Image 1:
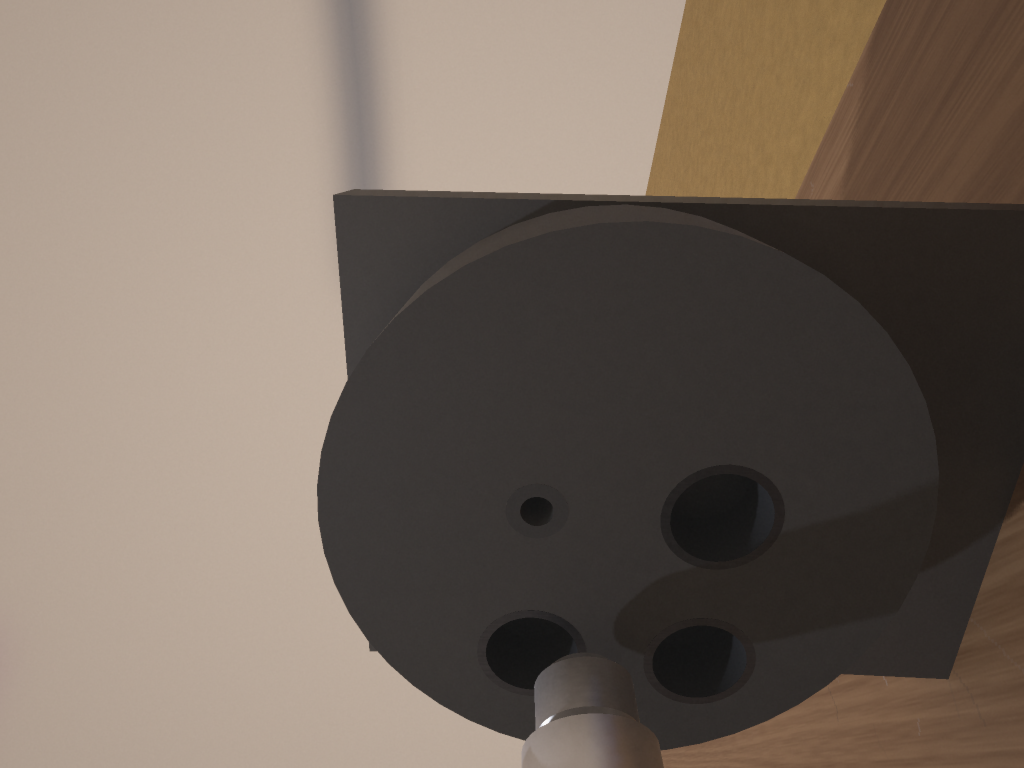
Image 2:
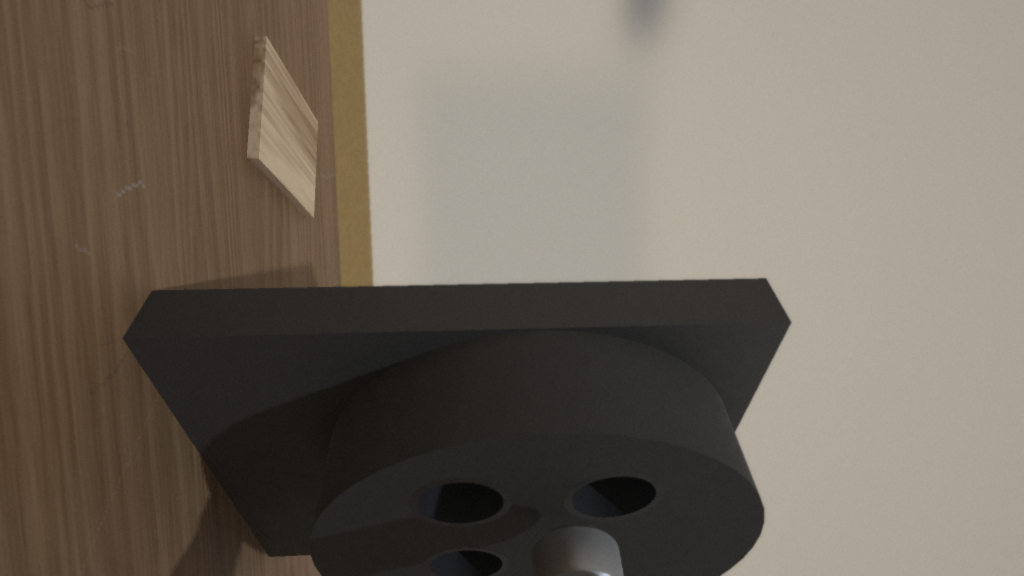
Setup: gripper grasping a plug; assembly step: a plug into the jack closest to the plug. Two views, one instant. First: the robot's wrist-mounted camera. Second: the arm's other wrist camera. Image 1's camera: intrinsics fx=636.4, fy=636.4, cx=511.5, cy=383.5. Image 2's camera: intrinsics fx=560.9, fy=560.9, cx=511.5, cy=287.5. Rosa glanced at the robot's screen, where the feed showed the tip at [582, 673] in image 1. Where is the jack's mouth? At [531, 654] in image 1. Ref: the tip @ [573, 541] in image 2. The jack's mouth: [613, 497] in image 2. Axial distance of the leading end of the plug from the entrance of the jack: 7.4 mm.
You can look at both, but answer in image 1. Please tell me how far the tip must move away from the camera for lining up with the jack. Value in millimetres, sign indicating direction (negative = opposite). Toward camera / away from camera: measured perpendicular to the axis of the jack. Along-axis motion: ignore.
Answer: 2.7
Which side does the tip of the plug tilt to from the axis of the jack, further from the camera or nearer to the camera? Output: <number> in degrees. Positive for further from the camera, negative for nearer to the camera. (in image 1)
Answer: -11
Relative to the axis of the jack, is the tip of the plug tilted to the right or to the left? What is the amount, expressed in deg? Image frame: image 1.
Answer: left, 2°
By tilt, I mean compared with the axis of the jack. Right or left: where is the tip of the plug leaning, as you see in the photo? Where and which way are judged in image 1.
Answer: left
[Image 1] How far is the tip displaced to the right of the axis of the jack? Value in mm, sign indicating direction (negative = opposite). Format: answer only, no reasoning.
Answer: 9.3
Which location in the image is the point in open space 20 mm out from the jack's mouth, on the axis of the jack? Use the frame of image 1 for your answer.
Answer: [529, 746]
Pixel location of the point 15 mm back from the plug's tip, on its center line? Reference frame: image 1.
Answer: [591, 759]
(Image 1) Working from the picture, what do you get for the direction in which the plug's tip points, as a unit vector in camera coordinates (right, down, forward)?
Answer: [0.00, -0.53, 0.85]
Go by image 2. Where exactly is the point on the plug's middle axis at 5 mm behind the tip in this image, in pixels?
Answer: [576, 564]
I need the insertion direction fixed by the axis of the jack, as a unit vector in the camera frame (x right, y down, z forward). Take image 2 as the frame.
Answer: [-0.05, -0.68, 0.73]
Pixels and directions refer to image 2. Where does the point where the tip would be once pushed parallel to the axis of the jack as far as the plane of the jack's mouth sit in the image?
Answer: [569, 506]
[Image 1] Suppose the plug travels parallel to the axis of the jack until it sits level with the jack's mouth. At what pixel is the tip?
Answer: [579, 643]
